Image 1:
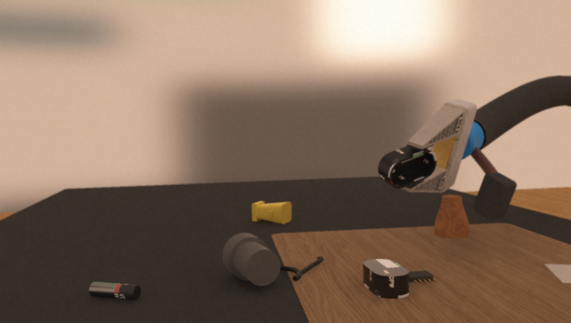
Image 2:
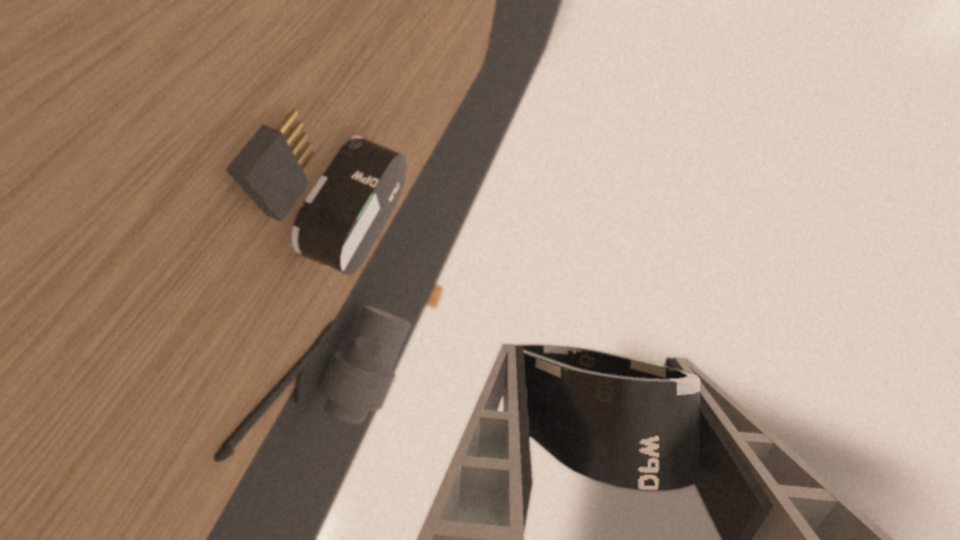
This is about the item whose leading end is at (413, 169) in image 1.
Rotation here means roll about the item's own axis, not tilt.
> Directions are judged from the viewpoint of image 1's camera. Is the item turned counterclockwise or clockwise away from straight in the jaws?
Counterclockwise
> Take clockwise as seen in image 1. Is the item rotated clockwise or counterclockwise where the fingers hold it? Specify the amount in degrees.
20° counterclockwise
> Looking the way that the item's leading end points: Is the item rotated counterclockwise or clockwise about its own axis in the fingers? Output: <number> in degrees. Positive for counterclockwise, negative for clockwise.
-20
